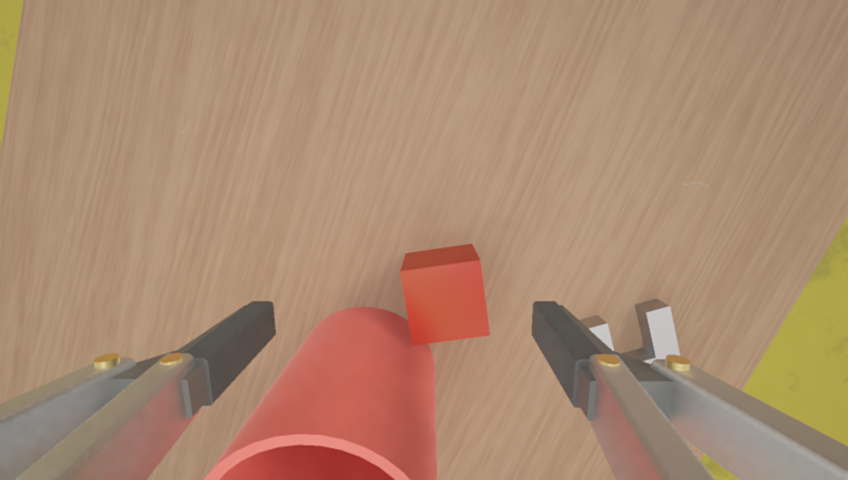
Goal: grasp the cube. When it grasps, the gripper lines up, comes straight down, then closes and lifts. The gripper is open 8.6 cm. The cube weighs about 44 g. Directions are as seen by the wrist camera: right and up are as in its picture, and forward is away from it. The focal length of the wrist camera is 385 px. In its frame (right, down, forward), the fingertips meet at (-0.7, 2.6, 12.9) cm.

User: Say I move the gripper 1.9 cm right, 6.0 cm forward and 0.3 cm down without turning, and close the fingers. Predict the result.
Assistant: It's held firmly, and lifts cleanly.

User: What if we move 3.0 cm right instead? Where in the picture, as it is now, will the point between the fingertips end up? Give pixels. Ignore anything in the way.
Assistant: (493, 318)

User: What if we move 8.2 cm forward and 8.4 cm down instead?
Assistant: (410, 441)
